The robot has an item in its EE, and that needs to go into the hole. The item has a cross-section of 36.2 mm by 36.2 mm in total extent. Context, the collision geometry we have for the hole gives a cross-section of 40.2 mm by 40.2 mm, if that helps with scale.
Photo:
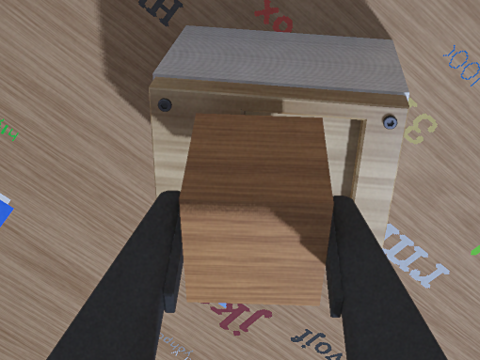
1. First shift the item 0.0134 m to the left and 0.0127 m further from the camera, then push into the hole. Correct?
Not yet. That move goes the wrong way. Tilt the item's rear end 5 degrees to the left and 6 degrees nearer to the camera, pivoting on its leading end. Shift the item 0.0134 m to the right and 0.0127 m further from the camera. Then slide it straight in.

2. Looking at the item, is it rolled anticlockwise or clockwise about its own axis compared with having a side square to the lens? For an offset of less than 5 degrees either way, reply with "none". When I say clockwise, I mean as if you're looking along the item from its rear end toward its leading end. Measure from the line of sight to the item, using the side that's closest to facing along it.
none

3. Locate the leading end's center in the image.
(257, 166)

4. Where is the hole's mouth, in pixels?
(298, 168)

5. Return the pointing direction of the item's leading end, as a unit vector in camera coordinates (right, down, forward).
[0.01, -0.62, 0.78]

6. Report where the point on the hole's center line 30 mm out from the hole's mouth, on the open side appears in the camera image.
(295, 217)

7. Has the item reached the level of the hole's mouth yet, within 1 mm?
No

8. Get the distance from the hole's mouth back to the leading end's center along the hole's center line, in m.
0.0241

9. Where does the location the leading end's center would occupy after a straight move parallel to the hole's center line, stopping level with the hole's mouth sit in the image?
(264, 131)

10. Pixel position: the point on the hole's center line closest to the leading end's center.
(295, 206)
